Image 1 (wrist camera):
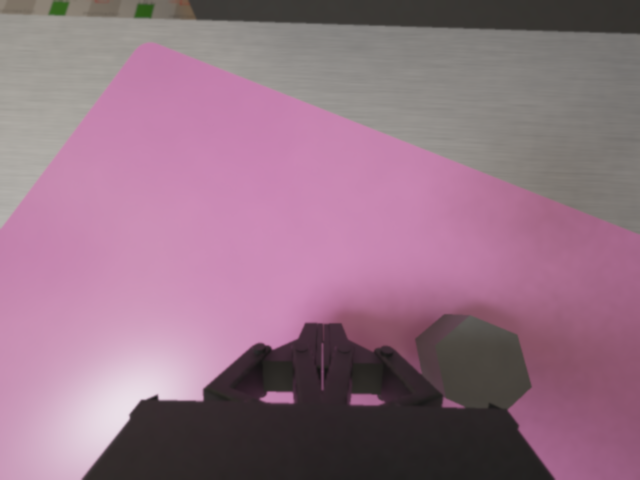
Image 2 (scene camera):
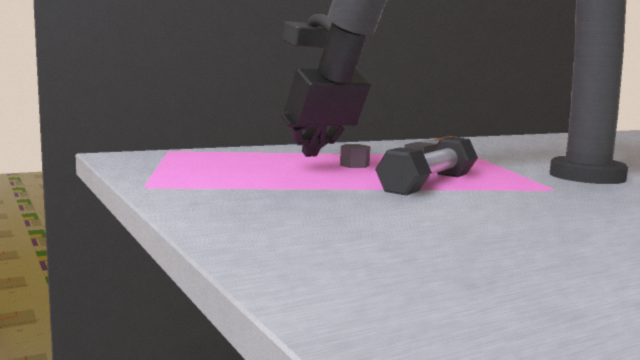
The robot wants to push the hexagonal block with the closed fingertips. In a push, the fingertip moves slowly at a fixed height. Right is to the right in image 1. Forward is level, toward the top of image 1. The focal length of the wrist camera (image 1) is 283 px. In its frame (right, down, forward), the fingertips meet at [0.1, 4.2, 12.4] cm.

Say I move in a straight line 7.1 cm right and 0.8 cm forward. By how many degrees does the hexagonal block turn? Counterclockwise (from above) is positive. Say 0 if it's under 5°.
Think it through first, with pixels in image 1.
The push goes from [323, 335] to [483, 317].
In image 1, it goes mostly right.
The center of mass is at [466, 360]. Projected to the push's height, it's at [471, 361].
The push's line passes above the center of mass.
Pushing right, above the center of mass, turns it clockwise.
Answer: -48
